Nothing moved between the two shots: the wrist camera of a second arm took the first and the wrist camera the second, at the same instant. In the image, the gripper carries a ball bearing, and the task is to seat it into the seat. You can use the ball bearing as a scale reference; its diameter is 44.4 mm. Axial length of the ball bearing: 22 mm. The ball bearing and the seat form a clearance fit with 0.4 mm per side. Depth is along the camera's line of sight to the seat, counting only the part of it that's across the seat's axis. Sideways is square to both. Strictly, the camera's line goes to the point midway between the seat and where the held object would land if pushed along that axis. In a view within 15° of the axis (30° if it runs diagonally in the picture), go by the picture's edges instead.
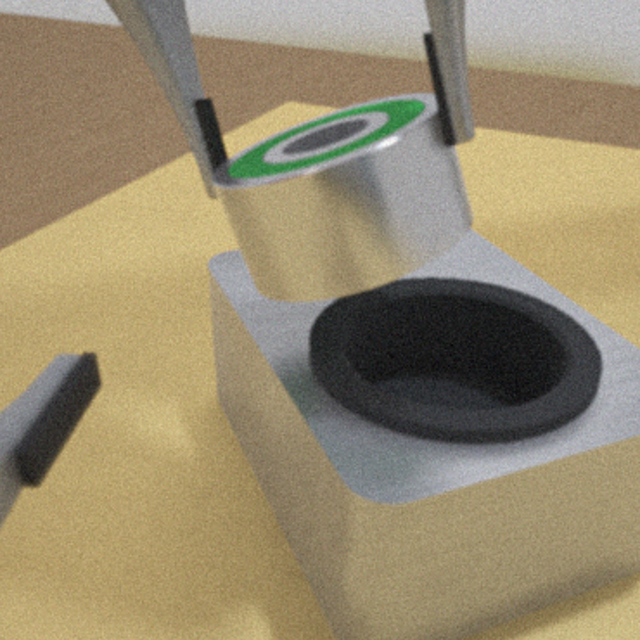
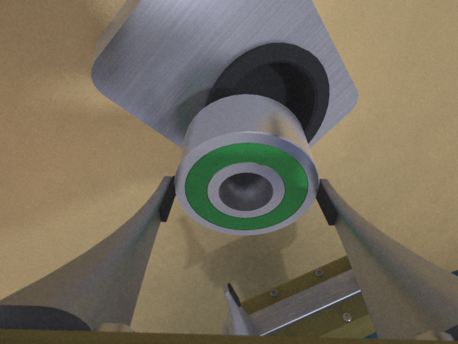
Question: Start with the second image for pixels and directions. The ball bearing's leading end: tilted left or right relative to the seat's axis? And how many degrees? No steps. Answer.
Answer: right, 17.5 degrees
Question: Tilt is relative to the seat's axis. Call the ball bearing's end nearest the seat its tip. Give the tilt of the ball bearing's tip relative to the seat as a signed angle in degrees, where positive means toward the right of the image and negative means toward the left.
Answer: +17.5°
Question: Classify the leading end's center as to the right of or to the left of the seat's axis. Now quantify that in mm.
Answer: left, 16.6 mm
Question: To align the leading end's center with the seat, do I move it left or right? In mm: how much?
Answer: right, 16.6 mm
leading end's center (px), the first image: (362, 245)
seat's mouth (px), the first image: (454, 341)
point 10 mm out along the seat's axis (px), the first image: (459, 297)
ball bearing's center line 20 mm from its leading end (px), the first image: (328, 146)
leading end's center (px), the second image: (244, 150)
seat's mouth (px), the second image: (270, 117)
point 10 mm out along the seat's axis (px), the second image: (281, 127)
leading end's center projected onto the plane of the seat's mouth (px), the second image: (228, 128)
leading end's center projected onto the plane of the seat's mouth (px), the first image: (358, 327)
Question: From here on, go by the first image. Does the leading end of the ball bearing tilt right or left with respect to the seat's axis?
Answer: right
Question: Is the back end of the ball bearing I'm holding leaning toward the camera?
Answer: No.
